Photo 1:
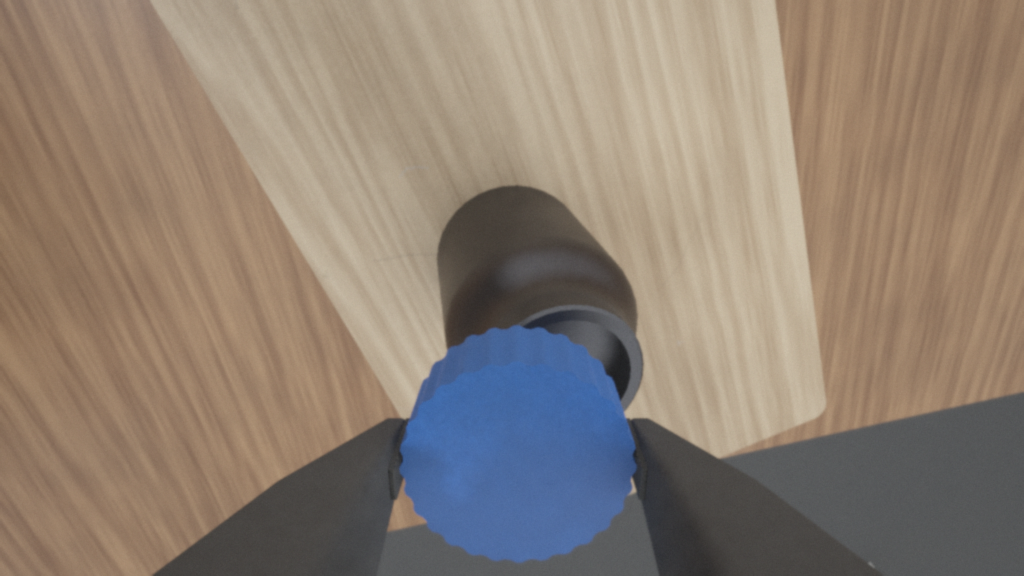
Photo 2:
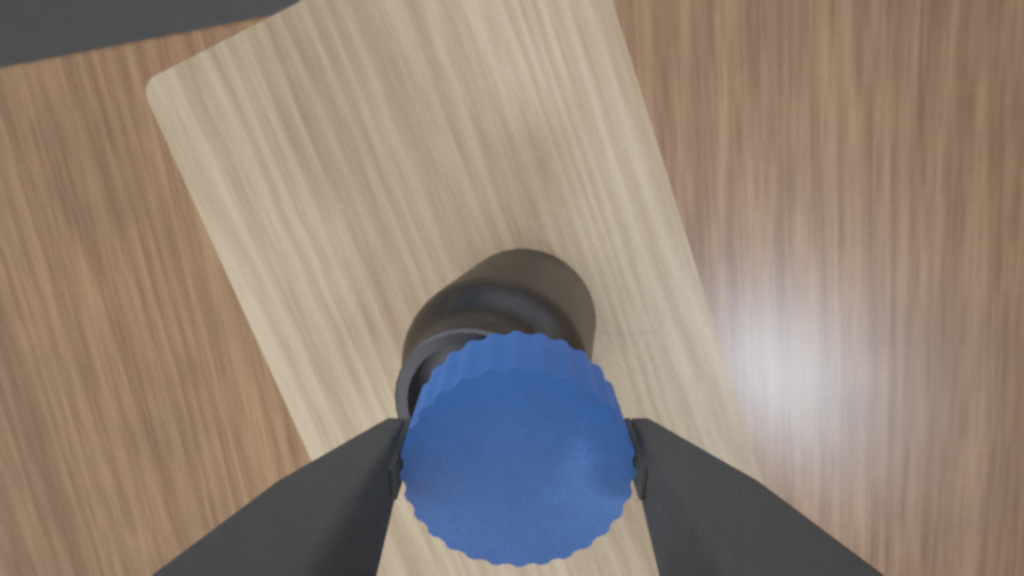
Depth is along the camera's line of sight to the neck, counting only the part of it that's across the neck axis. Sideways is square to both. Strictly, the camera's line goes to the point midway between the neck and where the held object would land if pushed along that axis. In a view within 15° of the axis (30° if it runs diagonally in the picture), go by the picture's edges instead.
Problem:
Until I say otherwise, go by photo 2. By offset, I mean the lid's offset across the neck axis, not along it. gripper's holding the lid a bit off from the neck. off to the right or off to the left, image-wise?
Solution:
to the right

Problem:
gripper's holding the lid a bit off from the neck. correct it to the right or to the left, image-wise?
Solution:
to the left

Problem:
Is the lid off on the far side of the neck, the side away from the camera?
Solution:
No

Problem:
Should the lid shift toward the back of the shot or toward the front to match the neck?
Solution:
Toward the back

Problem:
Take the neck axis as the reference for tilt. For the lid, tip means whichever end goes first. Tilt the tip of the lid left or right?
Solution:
Right

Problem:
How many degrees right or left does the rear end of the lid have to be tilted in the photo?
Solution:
11° left.
